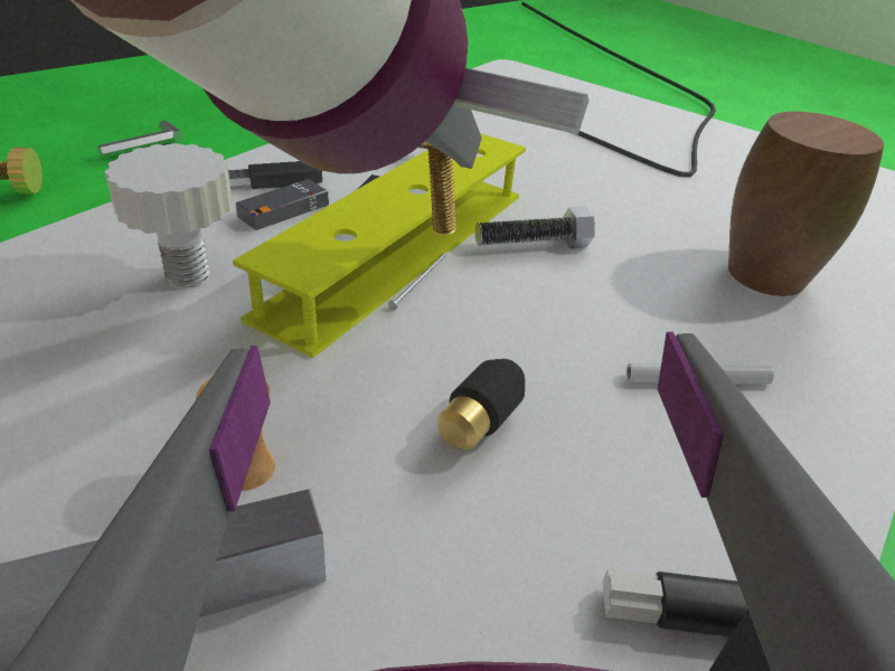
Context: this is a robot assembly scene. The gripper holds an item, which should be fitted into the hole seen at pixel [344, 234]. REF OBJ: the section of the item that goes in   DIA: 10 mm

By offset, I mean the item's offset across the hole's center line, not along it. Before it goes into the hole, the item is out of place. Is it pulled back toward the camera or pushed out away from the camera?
Pulled back
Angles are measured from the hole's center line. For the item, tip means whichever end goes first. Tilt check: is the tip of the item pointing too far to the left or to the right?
right
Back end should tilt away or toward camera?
toward
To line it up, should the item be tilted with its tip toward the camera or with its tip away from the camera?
Tilt it 3° with its tip away from the camera.
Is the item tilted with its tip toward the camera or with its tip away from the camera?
It's tilted 3° with its tip toward the camera.
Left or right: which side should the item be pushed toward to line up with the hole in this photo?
left
